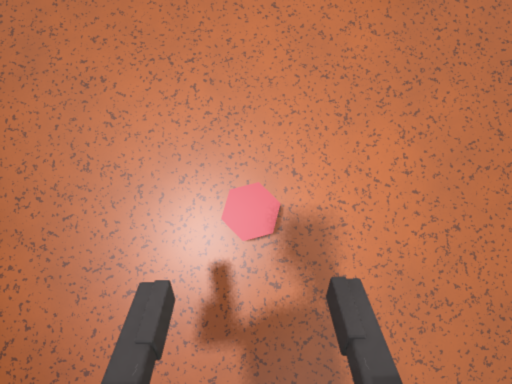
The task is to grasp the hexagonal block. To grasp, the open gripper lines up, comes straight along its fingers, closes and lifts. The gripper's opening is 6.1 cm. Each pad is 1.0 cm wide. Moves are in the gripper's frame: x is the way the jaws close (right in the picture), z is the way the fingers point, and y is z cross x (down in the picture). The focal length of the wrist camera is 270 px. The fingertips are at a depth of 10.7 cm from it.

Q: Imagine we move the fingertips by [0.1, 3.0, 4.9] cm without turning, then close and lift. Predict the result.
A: The fingers miss it, and close on air.
